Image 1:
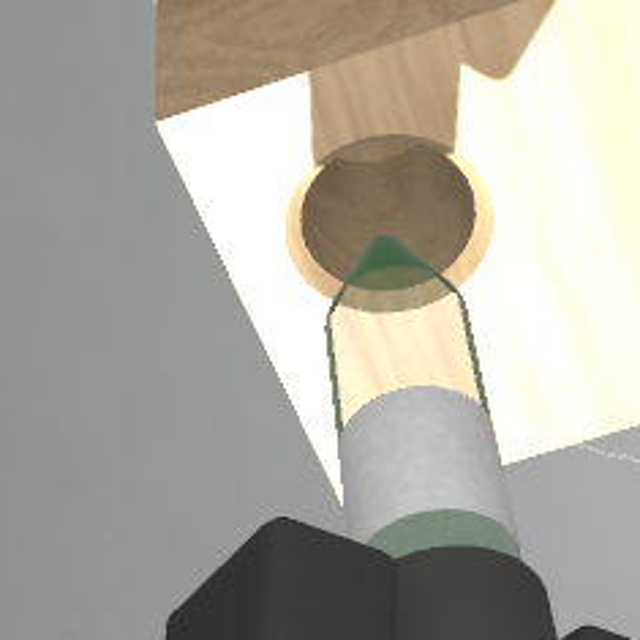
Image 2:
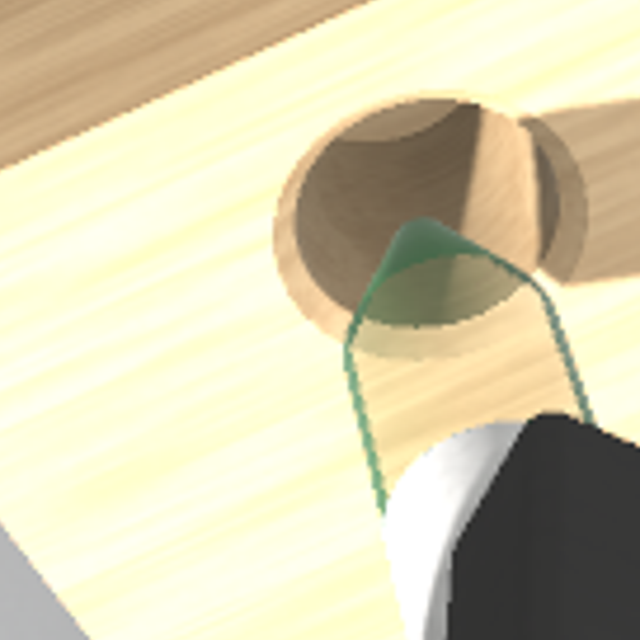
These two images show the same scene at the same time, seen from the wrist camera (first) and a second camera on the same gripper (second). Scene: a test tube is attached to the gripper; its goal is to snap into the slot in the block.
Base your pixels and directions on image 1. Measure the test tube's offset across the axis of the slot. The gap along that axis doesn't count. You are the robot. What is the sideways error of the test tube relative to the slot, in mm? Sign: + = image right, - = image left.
-0.7 mm

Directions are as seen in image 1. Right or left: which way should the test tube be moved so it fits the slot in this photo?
right

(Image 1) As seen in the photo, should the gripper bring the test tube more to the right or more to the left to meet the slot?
It should bring it more to the right.

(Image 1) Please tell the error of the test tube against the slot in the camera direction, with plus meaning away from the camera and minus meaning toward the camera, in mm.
+0.7 mm
